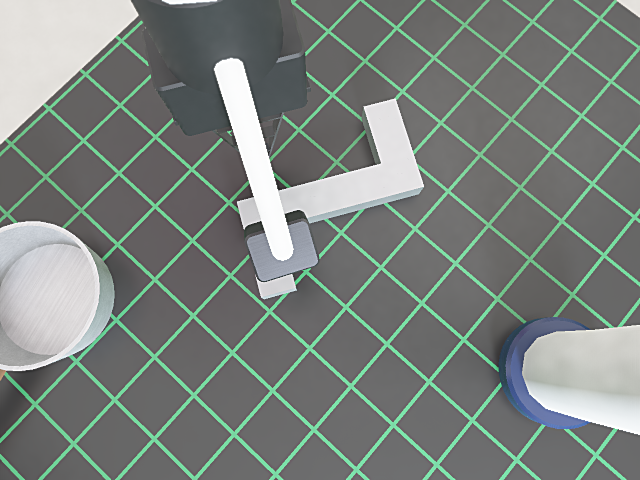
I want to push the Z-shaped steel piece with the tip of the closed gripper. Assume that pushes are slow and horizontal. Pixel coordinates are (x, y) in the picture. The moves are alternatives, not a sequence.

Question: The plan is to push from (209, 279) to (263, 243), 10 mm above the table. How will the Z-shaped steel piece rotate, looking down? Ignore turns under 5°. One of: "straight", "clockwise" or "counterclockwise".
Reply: straight

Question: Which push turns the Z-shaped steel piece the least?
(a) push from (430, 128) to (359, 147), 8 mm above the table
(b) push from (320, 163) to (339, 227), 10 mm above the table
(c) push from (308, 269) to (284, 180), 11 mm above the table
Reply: (b)

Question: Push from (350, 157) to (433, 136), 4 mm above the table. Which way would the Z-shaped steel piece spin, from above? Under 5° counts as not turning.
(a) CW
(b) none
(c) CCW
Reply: a

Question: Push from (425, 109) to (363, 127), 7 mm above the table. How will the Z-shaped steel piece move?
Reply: It slides, and turns counterclockwise by about 10° (seen from above).

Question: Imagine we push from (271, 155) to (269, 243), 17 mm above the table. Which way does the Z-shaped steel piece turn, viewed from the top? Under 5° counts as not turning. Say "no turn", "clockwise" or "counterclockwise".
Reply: counterclockwise

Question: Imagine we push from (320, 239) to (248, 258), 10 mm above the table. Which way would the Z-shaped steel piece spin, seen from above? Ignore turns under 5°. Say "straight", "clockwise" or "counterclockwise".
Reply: clockwise
